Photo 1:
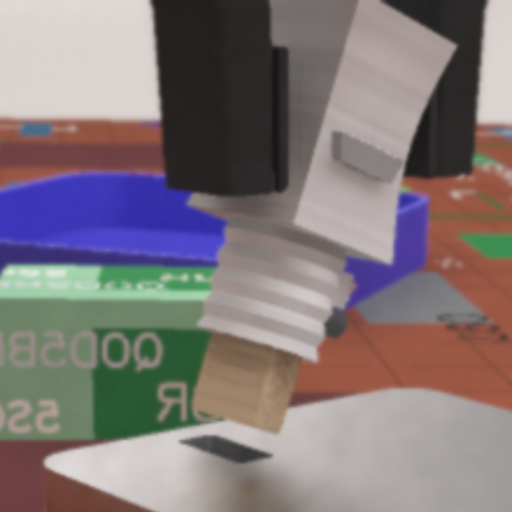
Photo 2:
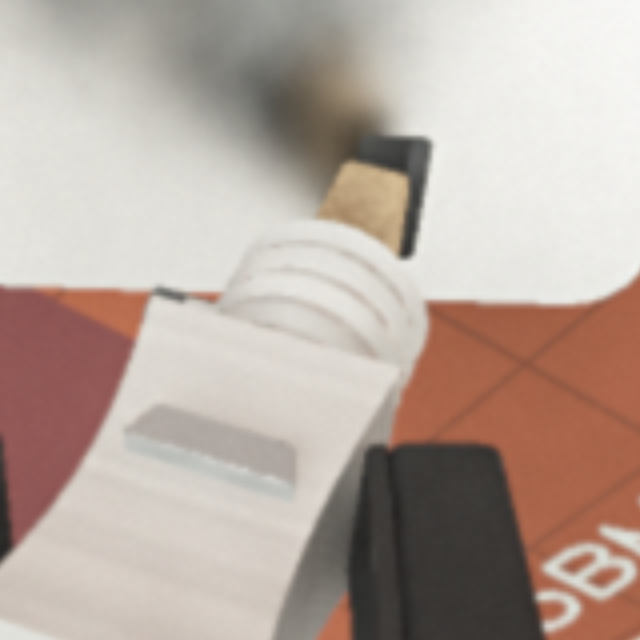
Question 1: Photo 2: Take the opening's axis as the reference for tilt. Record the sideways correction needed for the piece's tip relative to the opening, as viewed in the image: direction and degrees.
Left, 21°

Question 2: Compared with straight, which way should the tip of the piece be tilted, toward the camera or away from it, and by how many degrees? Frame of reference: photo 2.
Toward the camera, 4°

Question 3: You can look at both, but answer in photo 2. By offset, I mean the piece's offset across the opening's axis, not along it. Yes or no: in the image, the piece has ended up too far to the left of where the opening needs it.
Yes

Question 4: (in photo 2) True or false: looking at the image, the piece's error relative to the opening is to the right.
False
